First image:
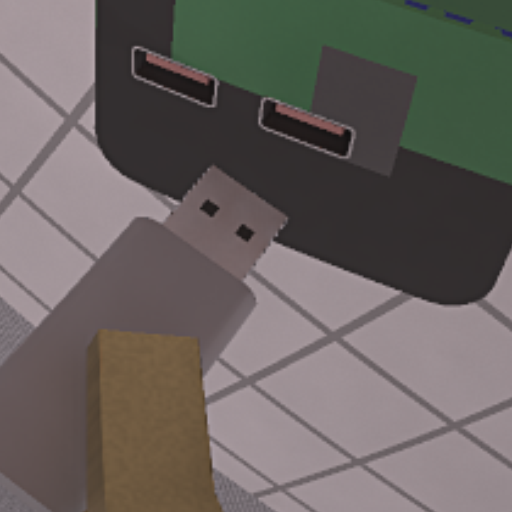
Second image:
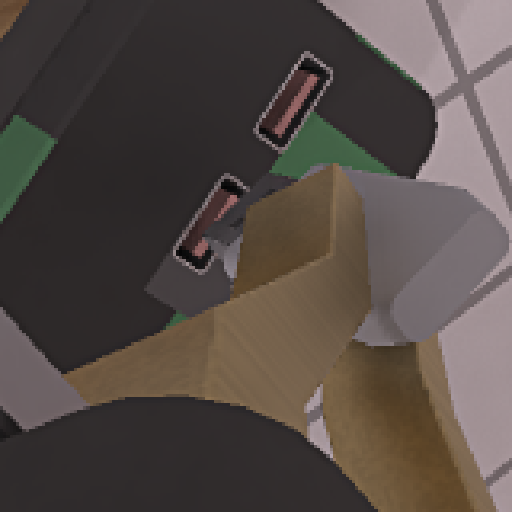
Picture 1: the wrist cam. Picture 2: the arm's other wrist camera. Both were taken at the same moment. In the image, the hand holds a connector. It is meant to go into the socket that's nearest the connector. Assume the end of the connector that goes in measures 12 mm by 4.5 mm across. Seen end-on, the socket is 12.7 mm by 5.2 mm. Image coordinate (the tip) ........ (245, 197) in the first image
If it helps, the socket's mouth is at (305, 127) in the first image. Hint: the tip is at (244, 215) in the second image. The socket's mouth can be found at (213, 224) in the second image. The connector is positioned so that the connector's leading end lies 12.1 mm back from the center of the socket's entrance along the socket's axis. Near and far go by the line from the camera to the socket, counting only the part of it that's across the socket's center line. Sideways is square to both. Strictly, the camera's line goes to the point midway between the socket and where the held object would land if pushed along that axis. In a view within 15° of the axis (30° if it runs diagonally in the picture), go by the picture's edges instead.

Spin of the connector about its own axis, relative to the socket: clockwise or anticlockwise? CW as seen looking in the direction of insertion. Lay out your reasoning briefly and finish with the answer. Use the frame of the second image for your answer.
Across its tip, its midline runs from (210, 248) to (278, 184)
Matched to the socket, that would run from (219, 256) to (269, 175)
So it's rolled about 16° clockwise
Final answer: clockwise
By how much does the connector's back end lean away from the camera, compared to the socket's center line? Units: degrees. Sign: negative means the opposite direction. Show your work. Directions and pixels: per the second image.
Tip at (244, 215)
30 mm back along its center line: (362, 250)
If it were straight, that would be at (370, 281)
The difference has a component of 20.7 px nearer to the camera
At about 7.8 px/mm, that's 20.7 / 7.8 = 2.7 mm
Its back end leans asin(2.7 / 30) = 5° that way, so its tip points further from the camera
Final answer: -5
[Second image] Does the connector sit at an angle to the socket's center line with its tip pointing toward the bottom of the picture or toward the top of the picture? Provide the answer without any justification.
down
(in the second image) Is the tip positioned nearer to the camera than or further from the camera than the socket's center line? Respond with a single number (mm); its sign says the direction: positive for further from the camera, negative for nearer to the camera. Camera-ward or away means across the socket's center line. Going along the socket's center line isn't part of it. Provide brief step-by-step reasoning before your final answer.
The second image: tip at (244, 215), socket at (213, 224)
The first image: tip at (245, 197), socket at (305, 127)
Let g be the gap along the axis, d the offset away from the second image's camera, and s the offset downward in the second image
s ≈ -2.9 mm
In the second image it looks 2.8 mm out along the axis: 0.48 g + 0.88 d + 0.02 s = 2.8
In the first image it looks 11.6 mm out along the axis: 0.72 g - 0.66 d - 0.24 s = 11.6
Solving: g = 12.1 mm, d = -3.3 mm
Final answer: -3.3
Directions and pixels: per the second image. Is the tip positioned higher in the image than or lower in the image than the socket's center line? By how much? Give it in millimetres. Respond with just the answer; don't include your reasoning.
higher, 2.9 mm
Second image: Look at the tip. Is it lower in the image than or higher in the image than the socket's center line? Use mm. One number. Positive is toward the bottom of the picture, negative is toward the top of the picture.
-2.9
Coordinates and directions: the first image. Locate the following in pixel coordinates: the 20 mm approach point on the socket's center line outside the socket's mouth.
(239, 229)
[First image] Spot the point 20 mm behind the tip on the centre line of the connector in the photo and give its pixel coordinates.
(156, 310)
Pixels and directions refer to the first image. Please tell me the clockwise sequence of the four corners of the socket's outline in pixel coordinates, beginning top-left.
(264, 97), (353, 130), (346, 157), (260, 125)
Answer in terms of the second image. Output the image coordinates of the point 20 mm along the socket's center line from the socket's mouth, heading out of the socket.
(282, 263)
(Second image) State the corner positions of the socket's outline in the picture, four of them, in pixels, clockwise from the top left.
(225, 175), (253, 194), (202, 272), (173, 253)
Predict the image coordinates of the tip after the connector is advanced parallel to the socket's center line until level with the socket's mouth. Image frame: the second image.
(205, 194)
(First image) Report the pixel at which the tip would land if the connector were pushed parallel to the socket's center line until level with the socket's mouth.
(284, 139)
